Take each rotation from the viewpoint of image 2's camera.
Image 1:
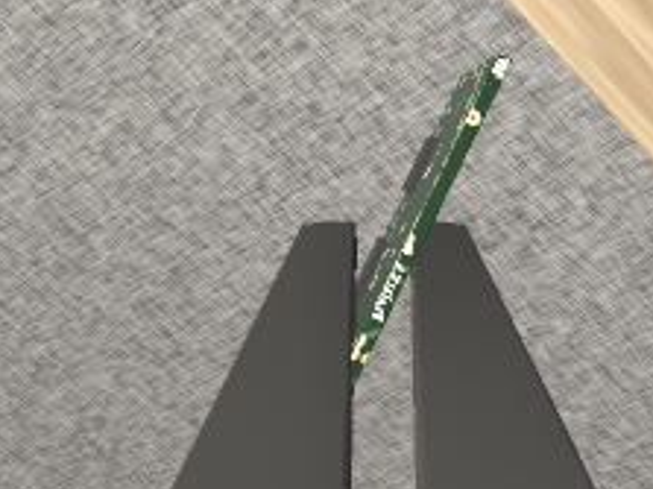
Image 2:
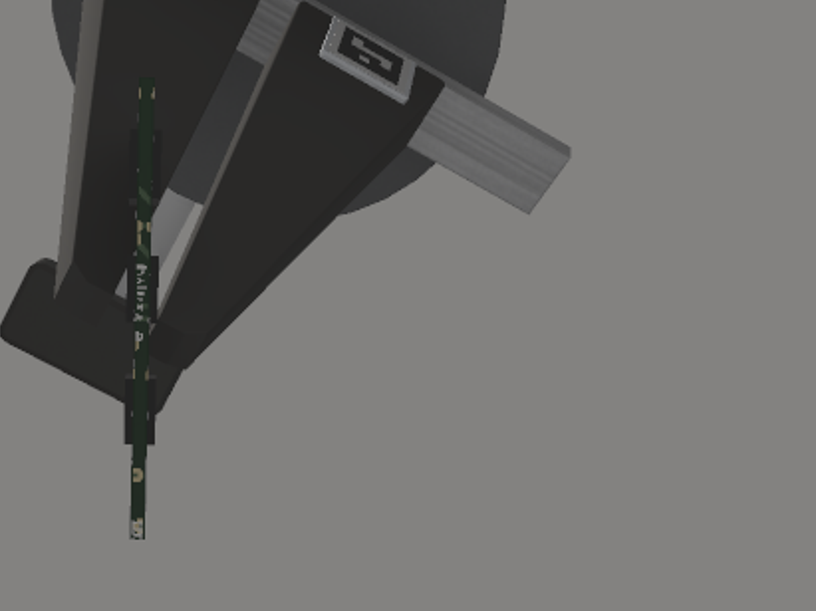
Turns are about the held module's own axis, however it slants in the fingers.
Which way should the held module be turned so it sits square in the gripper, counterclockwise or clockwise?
clockwise

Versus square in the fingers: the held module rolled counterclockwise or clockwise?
counterclockwise
